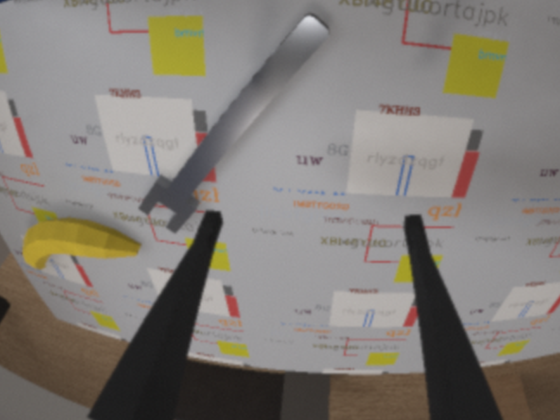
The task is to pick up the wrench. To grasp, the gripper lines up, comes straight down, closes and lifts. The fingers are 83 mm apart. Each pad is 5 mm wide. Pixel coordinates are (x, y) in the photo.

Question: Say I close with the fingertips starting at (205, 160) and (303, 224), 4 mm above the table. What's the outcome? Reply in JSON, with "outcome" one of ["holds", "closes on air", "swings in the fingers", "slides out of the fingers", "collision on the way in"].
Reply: {"outcome": "collision on the way in"}
